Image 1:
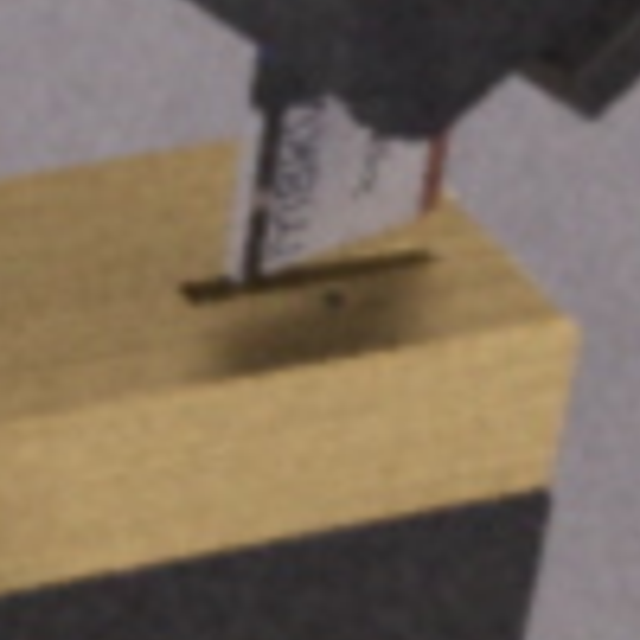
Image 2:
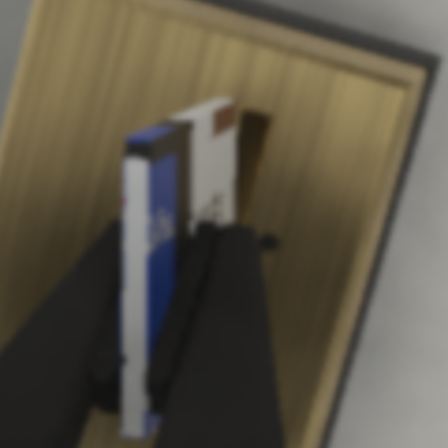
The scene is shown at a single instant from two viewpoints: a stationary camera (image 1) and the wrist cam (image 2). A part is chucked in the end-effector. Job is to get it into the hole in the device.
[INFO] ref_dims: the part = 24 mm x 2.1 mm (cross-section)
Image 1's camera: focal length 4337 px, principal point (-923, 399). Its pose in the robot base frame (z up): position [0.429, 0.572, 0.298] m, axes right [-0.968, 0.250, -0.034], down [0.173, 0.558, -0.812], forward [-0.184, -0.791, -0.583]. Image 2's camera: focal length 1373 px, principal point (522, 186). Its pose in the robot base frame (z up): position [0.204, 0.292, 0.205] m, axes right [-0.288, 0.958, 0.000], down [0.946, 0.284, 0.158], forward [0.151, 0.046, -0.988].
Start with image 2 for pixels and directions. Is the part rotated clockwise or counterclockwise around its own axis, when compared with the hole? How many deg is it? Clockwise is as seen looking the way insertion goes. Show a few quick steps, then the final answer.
Across its leading end, its midline runs from (220, 332) to (226, 99)
Matched to the hole, that would run from (193, 328) to (253, 104)
So it's rolled about 13° counterclockwise
Answer: Counterclockwise, 13°
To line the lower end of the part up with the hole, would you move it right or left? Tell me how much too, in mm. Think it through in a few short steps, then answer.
Leading end at (223, 217), hole at (225, 229)
Gap along the axis ≈ 3.2 mm
Pushed straight in, it lands at (229, 212)
Its miss has a component of 5.0 px right
Scale that way ≈ 9.67 px/mm
Offset = 5.0 / 9.67 = 0.5 mm
Answer: Left, 0.5 mm
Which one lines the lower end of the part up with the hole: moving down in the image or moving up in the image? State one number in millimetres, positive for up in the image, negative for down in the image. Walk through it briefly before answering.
Leading end at (223, 217), hole at (225, 229)
Gap along the axis ≈ 3.2 mm
Pushed straight in, it lands at (229, 212)
Its miss has a component of 17.1 px up in the image
Scale that way ≈ 9.51 px/mm
Offset = 17.1 / 9.51 = 1.8 mm
Answer: -1.8
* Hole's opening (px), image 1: (308, 273)
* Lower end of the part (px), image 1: (331, 241)
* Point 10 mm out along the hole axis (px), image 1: (322, 184)
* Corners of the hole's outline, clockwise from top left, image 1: (179, 286), (421, 242), (437, 259), (194, 304)
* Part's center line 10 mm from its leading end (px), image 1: (345, 151)
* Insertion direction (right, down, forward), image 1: [0.03, 0.81, 0.58]
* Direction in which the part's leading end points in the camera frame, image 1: [0.03, 0.81, 0.58]
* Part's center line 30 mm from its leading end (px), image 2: (142, 285)
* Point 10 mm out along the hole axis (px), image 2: (203, 248)
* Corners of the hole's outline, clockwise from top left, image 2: (242, 109), (271, 118), (209, 345), (180, 337)
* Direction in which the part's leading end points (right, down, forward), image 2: [0.00, -0.16, 0.99]
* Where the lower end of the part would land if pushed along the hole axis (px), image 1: (326, 269)
